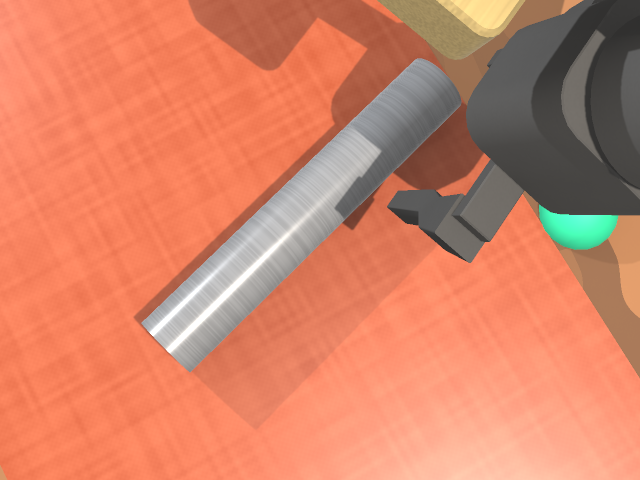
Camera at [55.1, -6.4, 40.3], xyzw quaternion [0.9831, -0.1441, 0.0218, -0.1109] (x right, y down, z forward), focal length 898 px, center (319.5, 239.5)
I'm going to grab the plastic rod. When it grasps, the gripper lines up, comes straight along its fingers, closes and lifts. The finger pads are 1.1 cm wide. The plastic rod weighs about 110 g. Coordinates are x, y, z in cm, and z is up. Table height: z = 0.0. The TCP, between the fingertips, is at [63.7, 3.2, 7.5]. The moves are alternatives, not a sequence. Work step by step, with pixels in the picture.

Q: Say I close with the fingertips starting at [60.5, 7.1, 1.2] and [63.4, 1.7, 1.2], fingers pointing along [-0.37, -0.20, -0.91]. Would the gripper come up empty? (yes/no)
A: Open fingertips: [339, 122] and [436, 215]
Their height above the table: 1.2 cm
Way in: clear.
The fingers overlap it by 2.1 cm from their tips.
Width at the pads: 3.0 cm
Once gripped, the pads press on it head-on.
Weight: about 110 g
Center of mass: [306, 210]
The pads can hold that.
Answer: no

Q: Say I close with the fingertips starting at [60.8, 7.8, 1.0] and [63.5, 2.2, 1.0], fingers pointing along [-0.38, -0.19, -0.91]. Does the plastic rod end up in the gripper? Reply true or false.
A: Open fingertips: [340, 110] and [434, 204]
Their height above the table: 1.0 cm
Way in: clear.
The fingers overlap it by 2.4 cm from their tips.
Width at the pads: 2.9 cm
Once gripped, the pads press on it head-on.
Weight: about 110 g
Center of mass: [306, 210]
The pads can hold that.
Answer: true

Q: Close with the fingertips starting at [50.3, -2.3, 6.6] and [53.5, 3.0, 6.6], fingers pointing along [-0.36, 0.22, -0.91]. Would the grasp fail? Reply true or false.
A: Open fingertips: [154, 375] and [199, 218]
Their height above the table: 6.6 cm
Way in: clear.
Between the pads: nothing. They close 3.9 cm short of it.
Answer: true
